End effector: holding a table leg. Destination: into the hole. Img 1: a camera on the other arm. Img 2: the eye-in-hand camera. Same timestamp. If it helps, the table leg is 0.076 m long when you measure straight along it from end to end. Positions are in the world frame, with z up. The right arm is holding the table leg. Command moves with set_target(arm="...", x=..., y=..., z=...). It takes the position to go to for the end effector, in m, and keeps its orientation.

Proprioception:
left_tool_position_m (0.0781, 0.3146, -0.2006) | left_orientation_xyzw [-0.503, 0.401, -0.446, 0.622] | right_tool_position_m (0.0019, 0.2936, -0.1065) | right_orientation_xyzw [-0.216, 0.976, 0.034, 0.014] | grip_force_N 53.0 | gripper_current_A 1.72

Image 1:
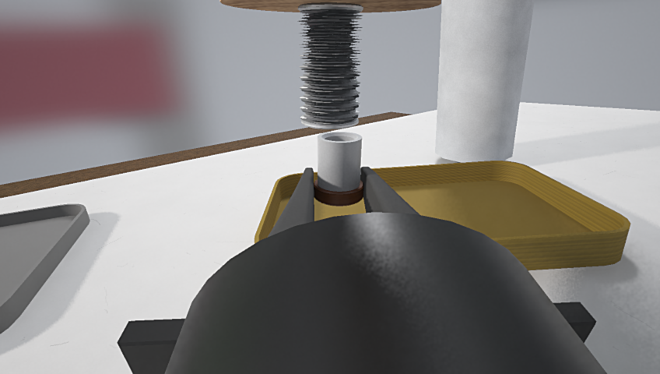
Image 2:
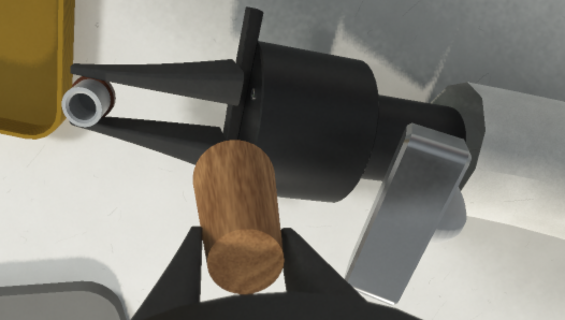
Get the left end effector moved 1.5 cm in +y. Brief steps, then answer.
Now at (0.0781, 0.3146, -0.2006)
Move by (0.0000, 0.0150, 0.0000)
x: 0.0781 + 0.0000 = 0.0781
y: 0.3146 + 0.0150 = 0.3296
z: -0.2006 + 0.0000 = -0.2006
Answer: set_target(arm="left", x=0.0781, y=0.3296, z=-0.2006)
